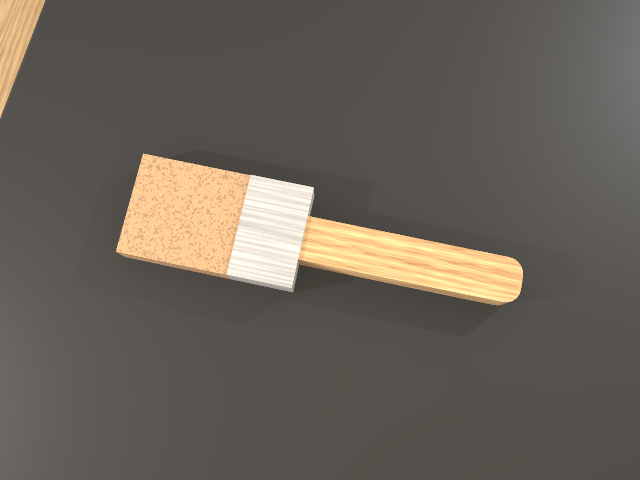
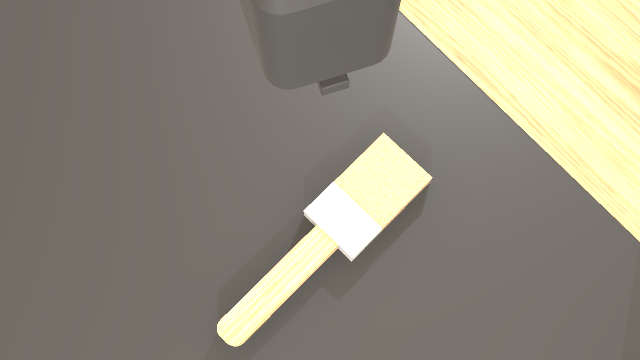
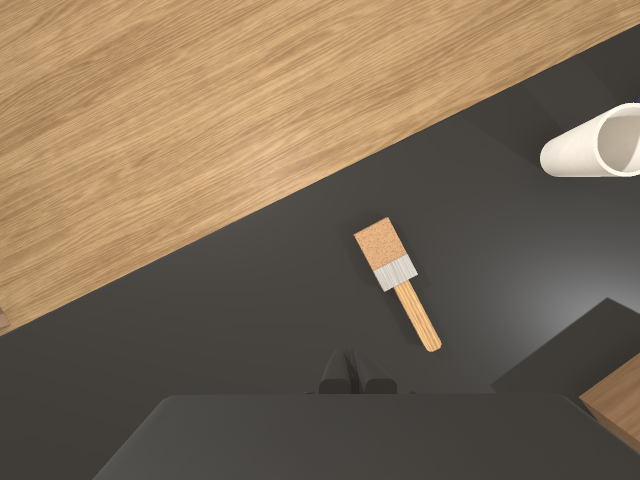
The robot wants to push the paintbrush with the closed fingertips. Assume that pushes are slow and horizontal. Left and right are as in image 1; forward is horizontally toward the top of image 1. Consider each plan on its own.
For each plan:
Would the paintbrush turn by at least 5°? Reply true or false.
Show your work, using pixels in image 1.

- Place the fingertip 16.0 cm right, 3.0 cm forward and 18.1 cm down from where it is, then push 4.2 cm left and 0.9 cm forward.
Center of mass: (292, 238)
Path: (594, 299) to (485, 277)
The line of the push goes through the center of mass.
That leaves almost no lever to turn it.
Answer: false

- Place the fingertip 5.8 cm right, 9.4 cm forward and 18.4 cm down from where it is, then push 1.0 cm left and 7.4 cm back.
Center of mass: (292, 238)
Path: (334, 148) to (310, 328)
Looking along the push, its line passes 1.2 cm left of the center of mass.
Pushing on the left turns it clockwise.
Answer: true
